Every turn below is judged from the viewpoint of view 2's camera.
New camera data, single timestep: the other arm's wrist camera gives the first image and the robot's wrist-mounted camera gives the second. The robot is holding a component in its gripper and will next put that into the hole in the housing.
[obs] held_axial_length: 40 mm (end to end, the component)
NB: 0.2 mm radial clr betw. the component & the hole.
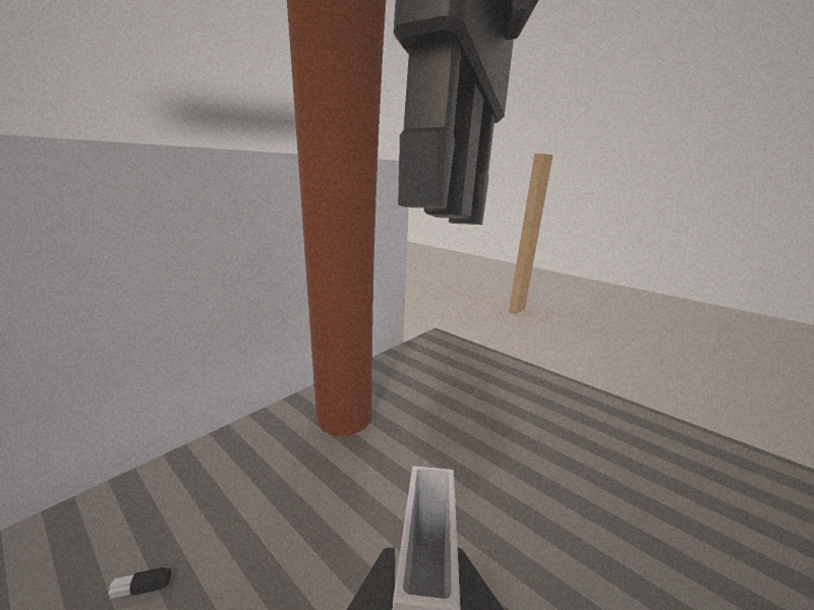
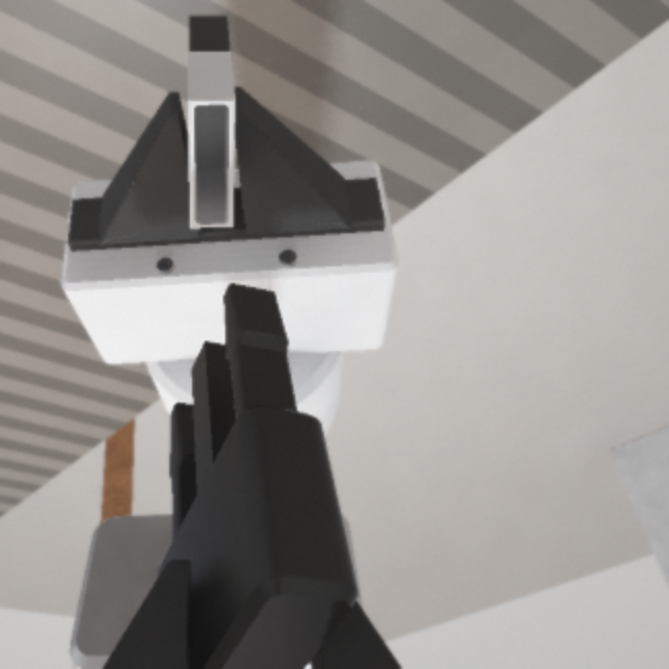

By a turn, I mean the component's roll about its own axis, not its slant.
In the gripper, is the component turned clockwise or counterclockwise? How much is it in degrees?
18° clockwise
